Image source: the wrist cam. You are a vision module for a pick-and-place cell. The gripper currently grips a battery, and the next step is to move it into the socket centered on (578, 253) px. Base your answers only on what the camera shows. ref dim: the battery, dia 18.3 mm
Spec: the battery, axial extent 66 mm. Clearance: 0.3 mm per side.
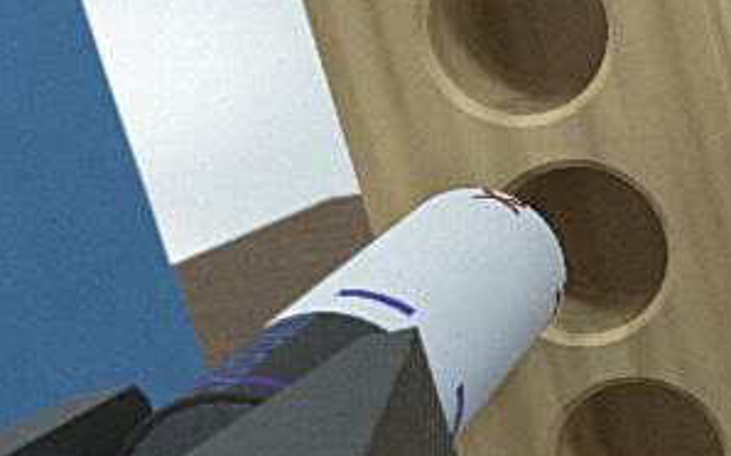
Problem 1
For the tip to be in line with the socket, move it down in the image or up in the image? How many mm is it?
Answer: Up, 1.0 mm
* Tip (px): (479, 270)
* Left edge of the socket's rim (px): (490, 254)
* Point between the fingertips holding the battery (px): (285, 448)
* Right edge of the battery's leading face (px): (565, 269)
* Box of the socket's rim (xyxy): [490, 169, 665, 336]
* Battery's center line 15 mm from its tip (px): (437, 311)
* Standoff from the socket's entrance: 3.0 mm
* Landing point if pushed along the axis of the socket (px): (487, 263)
